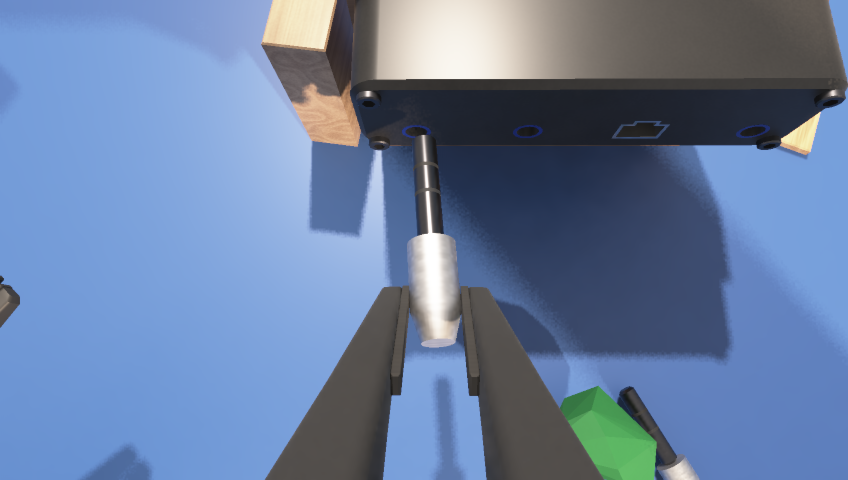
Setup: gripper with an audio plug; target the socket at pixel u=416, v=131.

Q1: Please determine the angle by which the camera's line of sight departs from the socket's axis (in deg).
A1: 64
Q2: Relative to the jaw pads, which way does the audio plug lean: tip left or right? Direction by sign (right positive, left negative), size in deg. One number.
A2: -4
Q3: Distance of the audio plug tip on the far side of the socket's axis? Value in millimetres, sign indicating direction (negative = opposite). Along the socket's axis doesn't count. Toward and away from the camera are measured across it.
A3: -19.0
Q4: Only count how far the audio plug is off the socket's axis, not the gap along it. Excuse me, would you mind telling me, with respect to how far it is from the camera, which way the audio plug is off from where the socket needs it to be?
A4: Too near the camera
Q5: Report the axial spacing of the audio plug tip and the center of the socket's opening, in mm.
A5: 11.5
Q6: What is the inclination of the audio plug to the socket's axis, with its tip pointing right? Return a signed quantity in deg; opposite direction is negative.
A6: -4
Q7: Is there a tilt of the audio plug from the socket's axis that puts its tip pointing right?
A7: no
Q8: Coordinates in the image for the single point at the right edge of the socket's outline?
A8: (427, 131)
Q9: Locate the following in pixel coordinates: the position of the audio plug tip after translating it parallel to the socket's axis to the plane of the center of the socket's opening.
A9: (424, 99)
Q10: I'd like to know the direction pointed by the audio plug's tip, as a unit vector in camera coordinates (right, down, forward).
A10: [-0.06, -0.89, 0.44]
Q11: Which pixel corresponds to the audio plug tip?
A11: (423, 139)
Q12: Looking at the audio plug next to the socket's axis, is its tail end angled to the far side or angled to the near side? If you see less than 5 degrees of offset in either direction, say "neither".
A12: near side
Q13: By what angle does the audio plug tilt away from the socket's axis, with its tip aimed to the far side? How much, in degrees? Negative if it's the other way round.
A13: +11
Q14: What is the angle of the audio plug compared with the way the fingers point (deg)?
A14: 45
